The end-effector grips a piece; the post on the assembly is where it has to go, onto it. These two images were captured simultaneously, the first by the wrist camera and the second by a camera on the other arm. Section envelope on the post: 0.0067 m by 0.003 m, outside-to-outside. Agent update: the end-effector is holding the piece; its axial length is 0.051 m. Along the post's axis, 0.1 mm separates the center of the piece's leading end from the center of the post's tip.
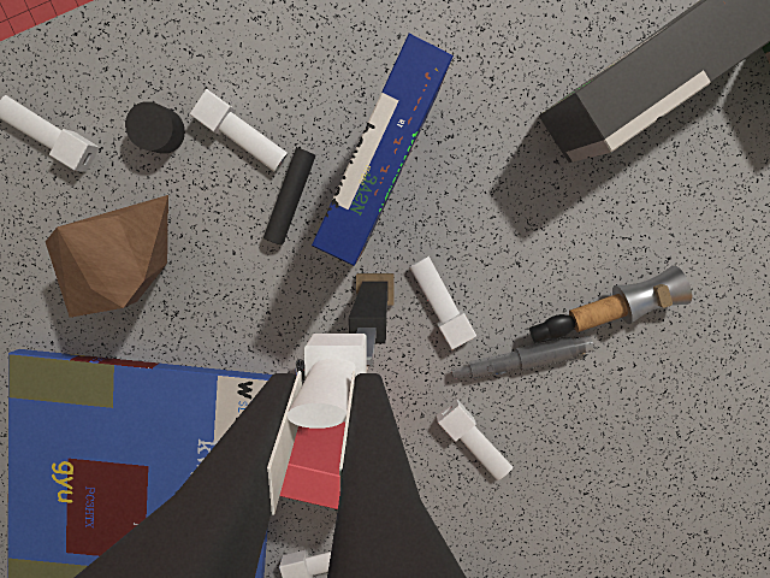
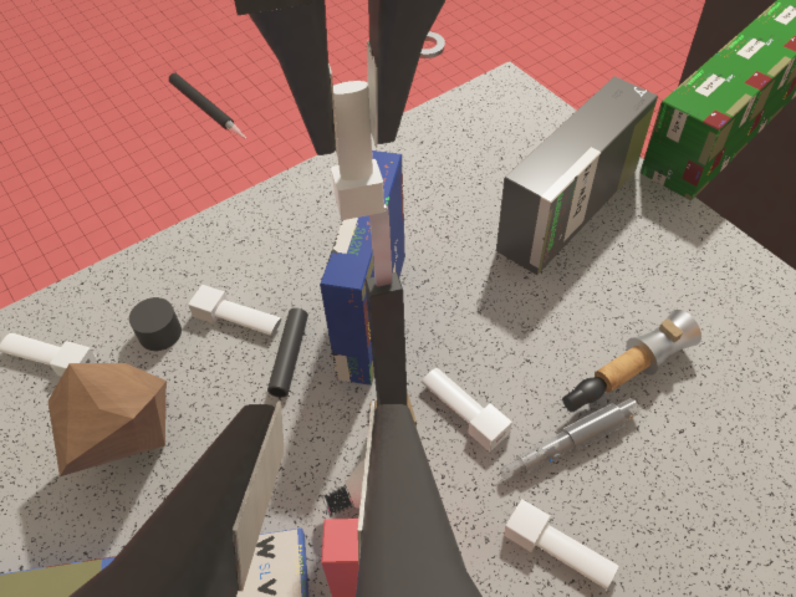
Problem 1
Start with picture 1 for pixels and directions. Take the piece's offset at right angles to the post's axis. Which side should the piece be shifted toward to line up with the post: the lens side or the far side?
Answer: the far side
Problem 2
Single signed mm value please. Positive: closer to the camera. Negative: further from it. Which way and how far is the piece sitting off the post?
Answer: 1.0
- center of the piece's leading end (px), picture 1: (339, 353)
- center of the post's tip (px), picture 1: (360, 362)
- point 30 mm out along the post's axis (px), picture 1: (354, 395)
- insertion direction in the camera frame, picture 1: [0.00, -0.15, 0.99]
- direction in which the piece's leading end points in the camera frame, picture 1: [0.00, -0.15, 0.99]
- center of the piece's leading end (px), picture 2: (359, 205)
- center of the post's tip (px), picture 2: (378, 207)
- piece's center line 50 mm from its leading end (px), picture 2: (348, 90)
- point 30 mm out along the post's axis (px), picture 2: (374, 143)
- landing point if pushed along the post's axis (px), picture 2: (359, 205)
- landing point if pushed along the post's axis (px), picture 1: (339, 353)
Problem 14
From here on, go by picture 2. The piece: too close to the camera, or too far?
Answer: Too far
